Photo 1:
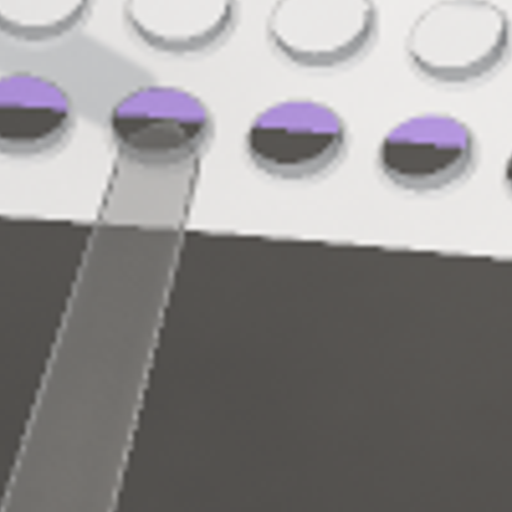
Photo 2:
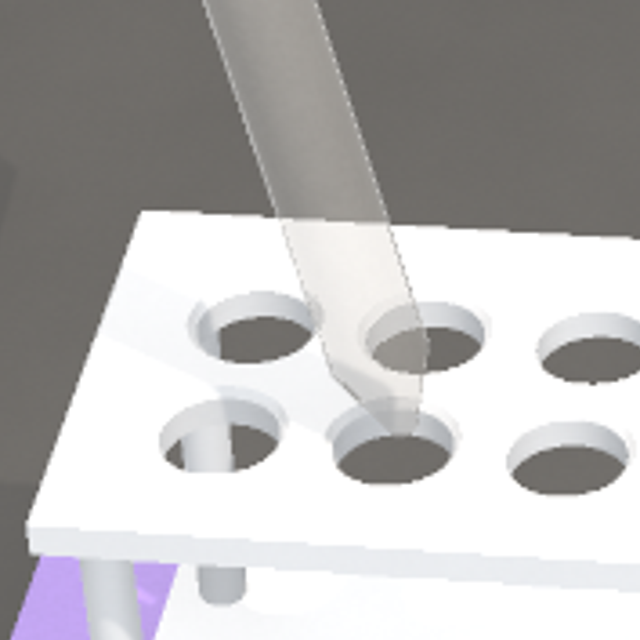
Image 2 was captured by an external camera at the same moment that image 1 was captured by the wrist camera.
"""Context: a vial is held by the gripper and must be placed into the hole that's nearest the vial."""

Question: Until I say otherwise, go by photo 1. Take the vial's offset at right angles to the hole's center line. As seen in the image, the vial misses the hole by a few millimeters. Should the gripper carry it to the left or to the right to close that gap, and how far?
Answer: To the left, 1 mm
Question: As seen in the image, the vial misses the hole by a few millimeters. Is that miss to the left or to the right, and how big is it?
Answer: To the right, 1 mm
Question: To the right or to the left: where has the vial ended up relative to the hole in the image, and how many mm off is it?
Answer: To the right, 1 mm
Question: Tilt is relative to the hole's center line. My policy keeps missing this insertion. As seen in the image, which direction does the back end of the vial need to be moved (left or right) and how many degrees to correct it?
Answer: Right, 11 degrees
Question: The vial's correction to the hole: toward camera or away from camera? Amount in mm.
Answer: Away from camera, 1 mm.
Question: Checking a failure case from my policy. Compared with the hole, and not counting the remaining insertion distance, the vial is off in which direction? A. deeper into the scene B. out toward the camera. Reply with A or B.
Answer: B
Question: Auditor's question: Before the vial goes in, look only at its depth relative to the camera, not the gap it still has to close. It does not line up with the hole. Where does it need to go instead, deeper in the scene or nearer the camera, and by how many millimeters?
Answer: Deeper in the scene, 1 mm
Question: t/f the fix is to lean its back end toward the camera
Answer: false
